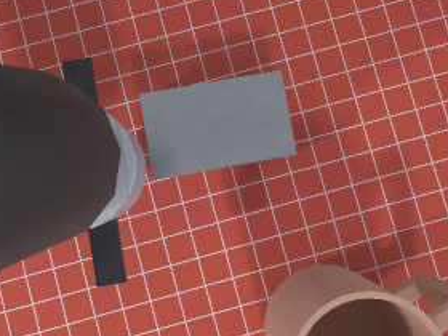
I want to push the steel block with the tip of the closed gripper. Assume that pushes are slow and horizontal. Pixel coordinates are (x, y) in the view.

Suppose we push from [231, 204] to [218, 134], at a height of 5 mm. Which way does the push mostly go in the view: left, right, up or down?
up

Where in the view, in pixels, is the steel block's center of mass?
[216, 126]

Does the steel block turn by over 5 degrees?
No.
